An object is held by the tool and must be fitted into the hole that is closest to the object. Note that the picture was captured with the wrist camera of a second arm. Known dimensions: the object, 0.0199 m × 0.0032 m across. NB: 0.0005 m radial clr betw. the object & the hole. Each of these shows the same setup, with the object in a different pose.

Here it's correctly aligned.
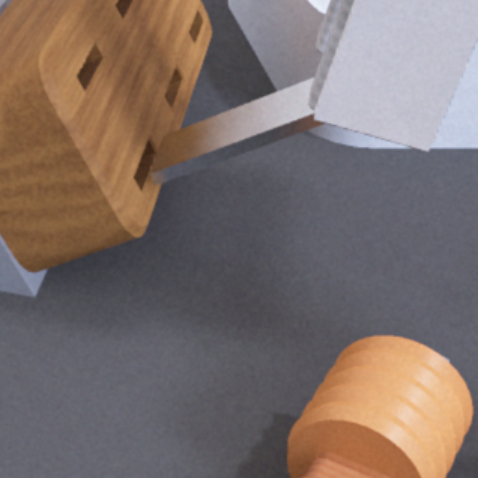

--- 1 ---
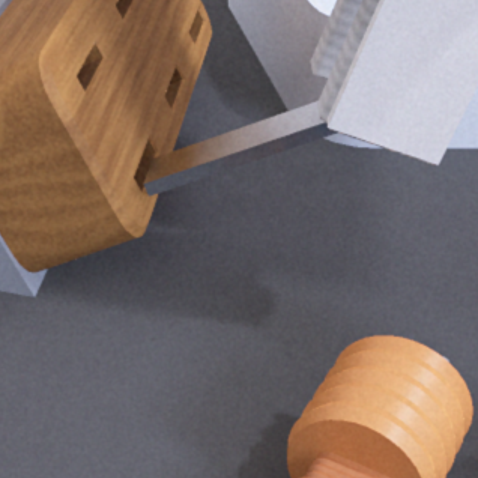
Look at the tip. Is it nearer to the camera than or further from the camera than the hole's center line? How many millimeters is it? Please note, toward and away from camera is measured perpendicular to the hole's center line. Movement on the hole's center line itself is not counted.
Nearer, 5 mm
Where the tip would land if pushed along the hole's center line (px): [144, 179]
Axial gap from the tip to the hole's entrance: 2 mm

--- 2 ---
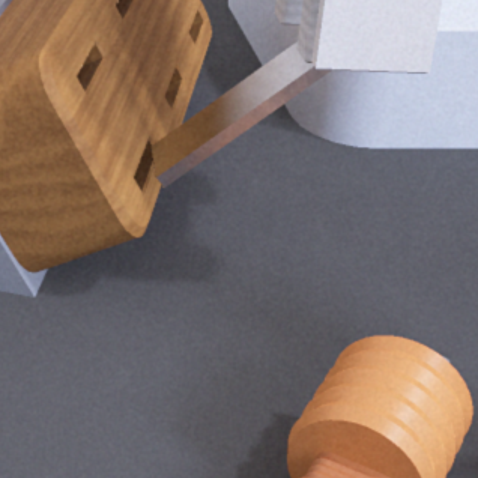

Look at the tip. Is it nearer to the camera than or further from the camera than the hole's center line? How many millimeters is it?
Nearer, 2 mm
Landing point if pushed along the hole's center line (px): [146, 170]
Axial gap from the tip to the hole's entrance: 3 mm

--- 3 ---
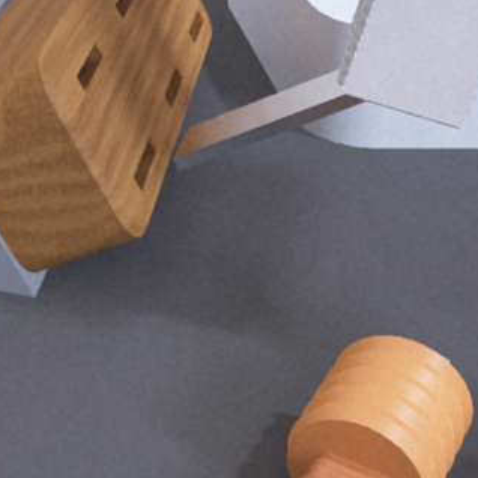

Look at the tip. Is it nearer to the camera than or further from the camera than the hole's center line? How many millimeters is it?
Nearer, 3 mm
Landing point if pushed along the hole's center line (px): [142, 164]
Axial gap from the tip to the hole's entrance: 11 mm
